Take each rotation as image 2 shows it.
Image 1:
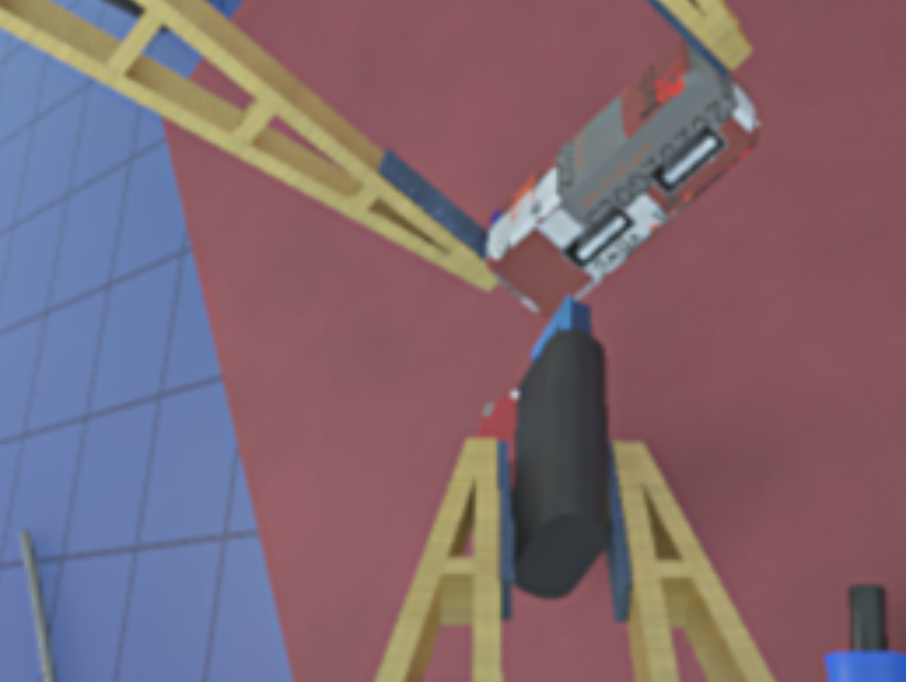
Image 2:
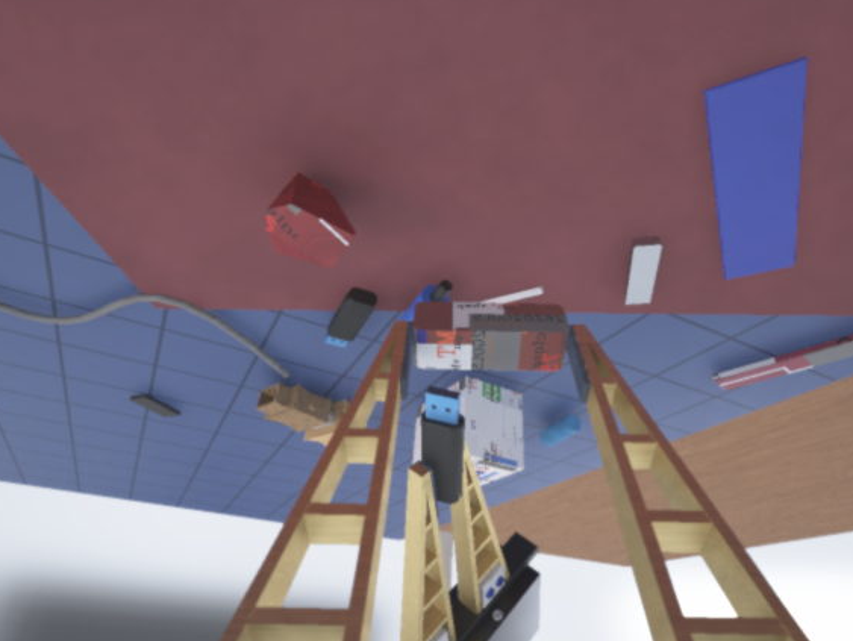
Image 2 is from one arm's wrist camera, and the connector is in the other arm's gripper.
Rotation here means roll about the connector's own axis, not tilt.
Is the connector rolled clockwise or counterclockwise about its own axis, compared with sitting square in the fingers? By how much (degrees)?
25° counterclockwise
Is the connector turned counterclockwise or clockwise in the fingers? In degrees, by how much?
25° counterclockwise
